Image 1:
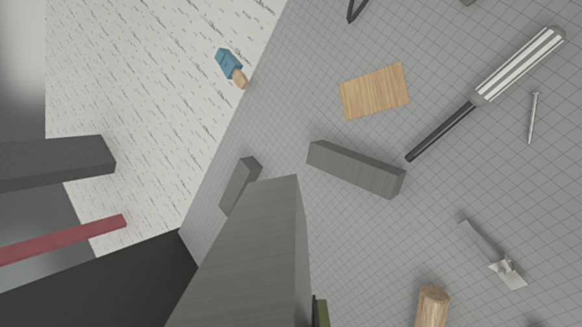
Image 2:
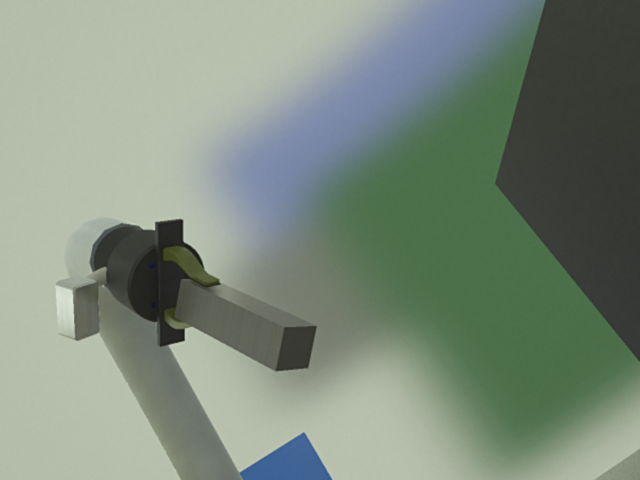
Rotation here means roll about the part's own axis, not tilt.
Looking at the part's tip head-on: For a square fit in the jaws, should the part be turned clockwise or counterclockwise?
Counterclockwise
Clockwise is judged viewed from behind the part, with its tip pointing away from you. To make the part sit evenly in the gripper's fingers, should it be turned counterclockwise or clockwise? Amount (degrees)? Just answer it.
Clockwise, 12 deg
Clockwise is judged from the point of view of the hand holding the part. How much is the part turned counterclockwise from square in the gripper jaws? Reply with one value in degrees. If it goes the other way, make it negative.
+12
